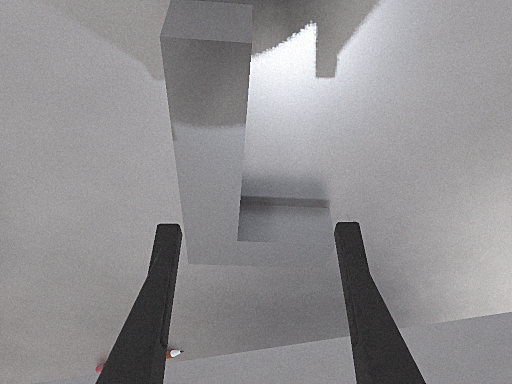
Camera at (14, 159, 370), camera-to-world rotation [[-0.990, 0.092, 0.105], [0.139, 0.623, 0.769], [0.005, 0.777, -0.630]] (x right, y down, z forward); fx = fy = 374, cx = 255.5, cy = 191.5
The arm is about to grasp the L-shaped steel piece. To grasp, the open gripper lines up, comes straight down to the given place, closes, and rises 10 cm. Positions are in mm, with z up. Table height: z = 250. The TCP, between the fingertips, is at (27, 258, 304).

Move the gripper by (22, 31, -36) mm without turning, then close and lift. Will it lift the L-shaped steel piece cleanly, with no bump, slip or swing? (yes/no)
yes

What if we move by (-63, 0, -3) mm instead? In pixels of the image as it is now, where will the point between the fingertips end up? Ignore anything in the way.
(462, 203)

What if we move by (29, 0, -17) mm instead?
(177, 195)

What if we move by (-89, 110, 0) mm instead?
(455, 330)

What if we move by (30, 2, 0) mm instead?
(170, 238)

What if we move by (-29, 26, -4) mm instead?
(345, 251)

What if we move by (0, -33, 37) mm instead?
(236, 294)

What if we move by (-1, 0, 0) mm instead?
(262, 227)
